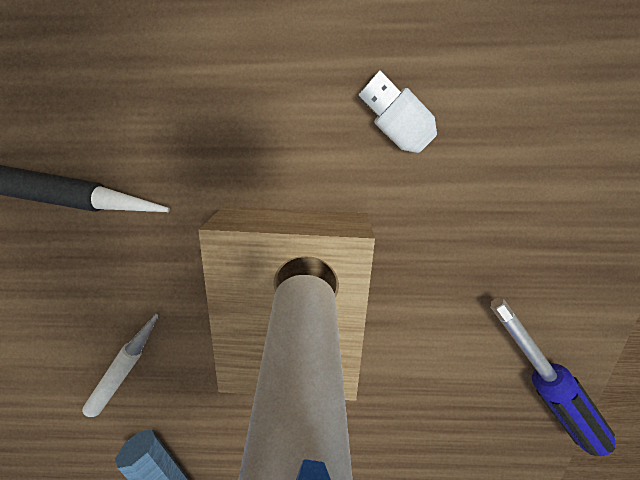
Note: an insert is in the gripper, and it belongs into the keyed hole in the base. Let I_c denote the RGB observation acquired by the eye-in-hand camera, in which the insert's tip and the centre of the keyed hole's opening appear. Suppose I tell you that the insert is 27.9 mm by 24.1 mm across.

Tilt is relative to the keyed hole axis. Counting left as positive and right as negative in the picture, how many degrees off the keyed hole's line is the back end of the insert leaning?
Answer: -3.4°
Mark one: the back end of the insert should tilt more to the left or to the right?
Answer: left
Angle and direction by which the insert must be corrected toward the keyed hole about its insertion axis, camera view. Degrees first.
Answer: 13.4° counterclockwise
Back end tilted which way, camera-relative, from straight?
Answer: Away from the camera.
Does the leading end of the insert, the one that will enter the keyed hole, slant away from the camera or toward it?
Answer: toward
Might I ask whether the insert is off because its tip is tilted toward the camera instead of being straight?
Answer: Yes
